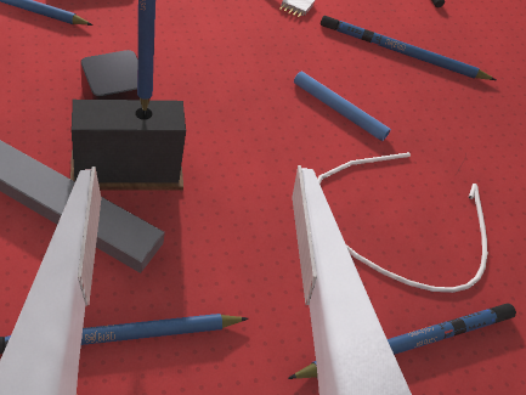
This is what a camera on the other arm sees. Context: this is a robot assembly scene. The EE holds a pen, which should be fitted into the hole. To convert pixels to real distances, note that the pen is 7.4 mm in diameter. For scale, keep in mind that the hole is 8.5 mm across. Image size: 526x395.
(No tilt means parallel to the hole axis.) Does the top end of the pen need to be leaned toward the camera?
Yes
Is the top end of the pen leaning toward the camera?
No
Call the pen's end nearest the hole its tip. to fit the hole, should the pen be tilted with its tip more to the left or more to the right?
left
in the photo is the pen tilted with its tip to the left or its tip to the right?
right
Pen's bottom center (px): (144, 114)
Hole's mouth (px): (143, 113)
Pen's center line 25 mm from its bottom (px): (145, 75)
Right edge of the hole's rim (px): (152, 114)
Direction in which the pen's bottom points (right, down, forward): [-0.06, 0.65, 0.76]
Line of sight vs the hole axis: 44 degrees
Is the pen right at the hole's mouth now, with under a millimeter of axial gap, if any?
Yes
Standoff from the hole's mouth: 0.2 mm
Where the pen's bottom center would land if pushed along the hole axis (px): (144, 114)
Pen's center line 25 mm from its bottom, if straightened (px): (146, 76)
